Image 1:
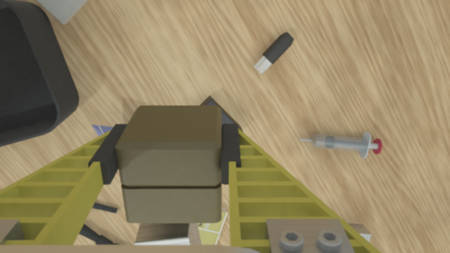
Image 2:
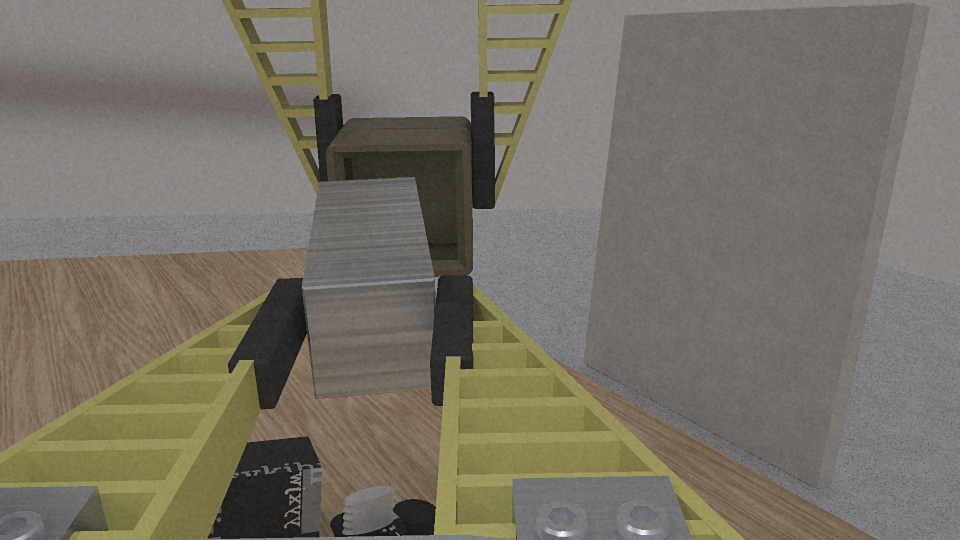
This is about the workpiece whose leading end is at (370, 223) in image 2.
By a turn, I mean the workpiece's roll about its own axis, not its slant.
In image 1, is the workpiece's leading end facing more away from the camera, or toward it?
Toward
